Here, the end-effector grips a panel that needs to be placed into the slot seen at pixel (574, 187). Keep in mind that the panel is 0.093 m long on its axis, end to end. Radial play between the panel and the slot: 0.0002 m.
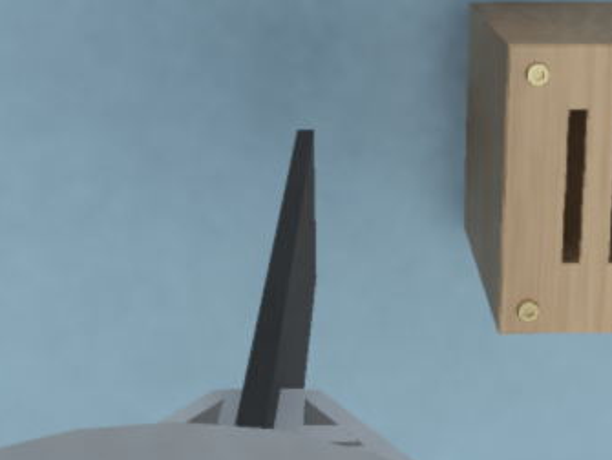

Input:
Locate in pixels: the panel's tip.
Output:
(307, 205)
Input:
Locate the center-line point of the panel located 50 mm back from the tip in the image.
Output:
(283, 360)
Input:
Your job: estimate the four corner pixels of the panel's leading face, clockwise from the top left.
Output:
(297, 128), (314, 128), (316, 277), (300, 277)
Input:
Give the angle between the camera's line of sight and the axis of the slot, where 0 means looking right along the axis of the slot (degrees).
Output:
23°
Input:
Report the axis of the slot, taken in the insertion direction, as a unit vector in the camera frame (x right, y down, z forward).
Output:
[-0.01, -0.22, 0.98]
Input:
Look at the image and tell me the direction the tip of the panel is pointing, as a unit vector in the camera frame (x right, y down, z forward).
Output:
[0.01, -0.31, 0.95]
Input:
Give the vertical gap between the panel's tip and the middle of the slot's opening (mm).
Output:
3.7 mm
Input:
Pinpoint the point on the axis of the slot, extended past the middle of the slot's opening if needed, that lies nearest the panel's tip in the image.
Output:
(579, 194)
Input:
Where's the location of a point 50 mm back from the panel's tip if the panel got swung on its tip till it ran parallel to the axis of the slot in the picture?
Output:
(290, 330)
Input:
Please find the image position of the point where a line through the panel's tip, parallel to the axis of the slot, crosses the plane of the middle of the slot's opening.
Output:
(308, 198)
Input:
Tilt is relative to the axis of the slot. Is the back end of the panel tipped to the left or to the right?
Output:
left
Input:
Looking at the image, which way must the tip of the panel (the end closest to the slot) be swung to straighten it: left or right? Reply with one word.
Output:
left
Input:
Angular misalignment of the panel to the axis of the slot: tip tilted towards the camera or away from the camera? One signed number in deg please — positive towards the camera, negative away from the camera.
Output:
+5
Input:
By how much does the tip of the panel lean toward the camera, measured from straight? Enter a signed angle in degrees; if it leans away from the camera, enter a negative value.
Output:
5°
